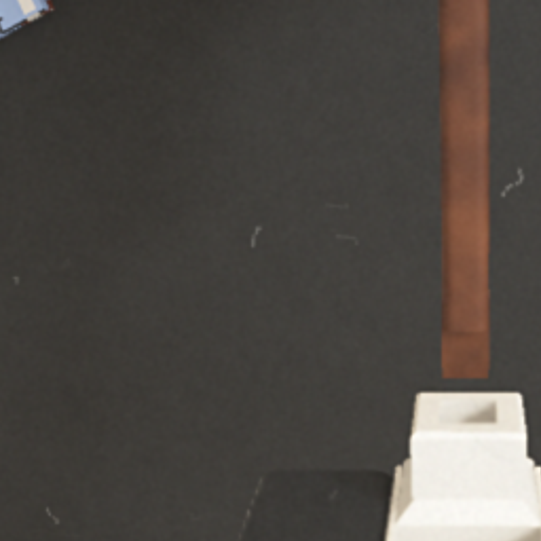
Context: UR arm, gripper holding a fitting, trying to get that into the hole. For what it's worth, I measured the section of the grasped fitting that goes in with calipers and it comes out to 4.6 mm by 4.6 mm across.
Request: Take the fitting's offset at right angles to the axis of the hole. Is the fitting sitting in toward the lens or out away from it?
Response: out
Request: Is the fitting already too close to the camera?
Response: No
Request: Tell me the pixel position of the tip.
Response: [465, 370]
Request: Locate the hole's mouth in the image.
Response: [468, 411]
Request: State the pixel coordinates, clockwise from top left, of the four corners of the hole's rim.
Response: [441, 400], [496, 400], [498, 423], [439, 423]
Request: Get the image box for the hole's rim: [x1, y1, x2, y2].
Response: [439, 400, 498, 423]
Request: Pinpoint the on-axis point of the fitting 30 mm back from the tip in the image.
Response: [464, 69]
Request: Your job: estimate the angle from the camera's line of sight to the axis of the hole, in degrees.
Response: 67 degrees
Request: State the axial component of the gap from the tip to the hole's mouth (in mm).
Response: 0 mm
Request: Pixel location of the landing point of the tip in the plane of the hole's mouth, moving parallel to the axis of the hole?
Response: [465, 371]
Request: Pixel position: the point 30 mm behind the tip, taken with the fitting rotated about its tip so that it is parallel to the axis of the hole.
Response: [464, 68]
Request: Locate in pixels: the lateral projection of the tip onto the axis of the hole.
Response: [468, 410]
